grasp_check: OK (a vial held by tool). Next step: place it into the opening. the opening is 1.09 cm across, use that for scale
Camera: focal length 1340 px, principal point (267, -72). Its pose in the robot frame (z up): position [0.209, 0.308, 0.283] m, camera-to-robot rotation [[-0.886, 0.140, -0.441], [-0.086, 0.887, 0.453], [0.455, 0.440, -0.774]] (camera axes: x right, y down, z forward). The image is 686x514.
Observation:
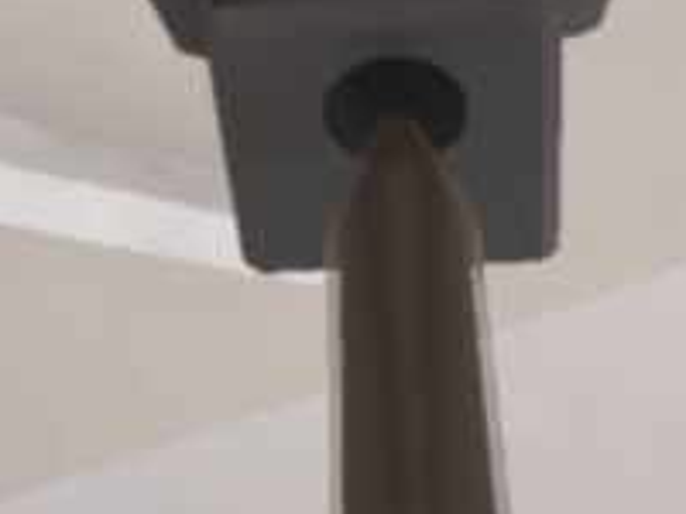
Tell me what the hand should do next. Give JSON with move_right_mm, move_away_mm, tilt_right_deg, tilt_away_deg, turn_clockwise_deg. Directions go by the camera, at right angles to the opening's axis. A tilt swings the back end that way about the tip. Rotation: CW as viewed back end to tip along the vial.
{"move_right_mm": -0.1, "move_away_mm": 0.0, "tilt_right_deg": 0, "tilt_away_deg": -5, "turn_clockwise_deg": 0}
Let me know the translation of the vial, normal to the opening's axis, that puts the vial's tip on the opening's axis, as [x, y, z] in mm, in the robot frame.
[0.1, 0.1, -0.1]
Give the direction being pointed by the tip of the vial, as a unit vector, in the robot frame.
[-0.46, -0.21, -0.86]
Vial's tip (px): (397, 124)
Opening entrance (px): (395, 112)
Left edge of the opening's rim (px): (322, 115)
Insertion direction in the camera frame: [0.04, -0.56, 0.82]
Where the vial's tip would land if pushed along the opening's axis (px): (396, 112)
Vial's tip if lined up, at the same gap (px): (395, 124)
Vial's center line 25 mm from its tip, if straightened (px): (413, 420)
